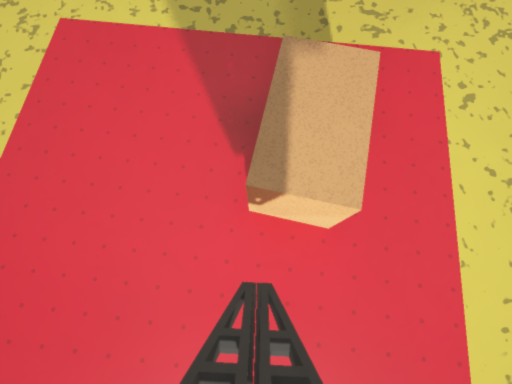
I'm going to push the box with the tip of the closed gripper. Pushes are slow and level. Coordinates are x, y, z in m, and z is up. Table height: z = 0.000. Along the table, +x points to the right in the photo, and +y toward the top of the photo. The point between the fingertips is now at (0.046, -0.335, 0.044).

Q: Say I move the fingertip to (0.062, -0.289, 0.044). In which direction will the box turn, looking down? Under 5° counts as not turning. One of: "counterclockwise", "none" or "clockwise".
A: none

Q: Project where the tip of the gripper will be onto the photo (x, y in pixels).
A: (290, 184)

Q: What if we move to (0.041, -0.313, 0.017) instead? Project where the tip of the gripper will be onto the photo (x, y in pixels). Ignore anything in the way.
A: (248, 242)

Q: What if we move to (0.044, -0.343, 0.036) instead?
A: (252, 306)

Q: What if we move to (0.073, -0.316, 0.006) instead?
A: (303, 249)

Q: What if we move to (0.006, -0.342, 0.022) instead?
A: (178, 298)

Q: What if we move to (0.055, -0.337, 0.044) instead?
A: (278, 293)

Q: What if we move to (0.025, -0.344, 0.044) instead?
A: (206, 310)

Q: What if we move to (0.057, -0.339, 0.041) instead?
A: (283, 296)
